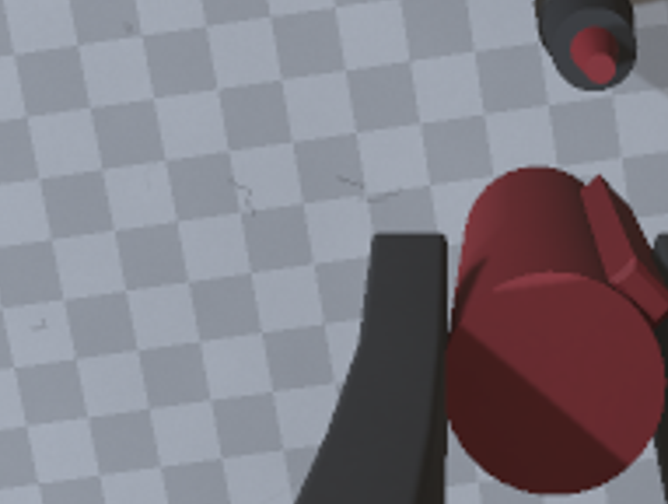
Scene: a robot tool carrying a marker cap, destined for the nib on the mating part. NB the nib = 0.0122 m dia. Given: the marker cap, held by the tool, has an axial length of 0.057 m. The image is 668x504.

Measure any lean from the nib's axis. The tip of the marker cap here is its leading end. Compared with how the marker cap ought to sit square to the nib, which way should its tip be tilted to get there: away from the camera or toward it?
Toward it

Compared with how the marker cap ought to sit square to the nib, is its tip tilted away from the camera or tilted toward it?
Away from the camera

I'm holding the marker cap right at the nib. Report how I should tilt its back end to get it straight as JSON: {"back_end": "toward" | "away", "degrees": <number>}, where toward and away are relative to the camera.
{"back_end": "away", "degrees": 10}

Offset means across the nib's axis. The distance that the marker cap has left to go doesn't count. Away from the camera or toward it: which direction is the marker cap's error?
Away from the camera.

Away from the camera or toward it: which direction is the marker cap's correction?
Toward the camera.

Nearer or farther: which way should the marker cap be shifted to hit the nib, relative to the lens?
Nearer

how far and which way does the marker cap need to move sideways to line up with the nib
10.5 mm right

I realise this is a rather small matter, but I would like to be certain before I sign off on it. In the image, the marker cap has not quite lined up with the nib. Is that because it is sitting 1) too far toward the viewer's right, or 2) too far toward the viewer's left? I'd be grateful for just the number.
2

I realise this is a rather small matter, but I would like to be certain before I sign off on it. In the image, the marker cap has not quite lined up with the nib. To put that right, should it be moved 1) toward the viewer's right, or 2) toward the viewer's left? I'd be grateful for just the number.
1
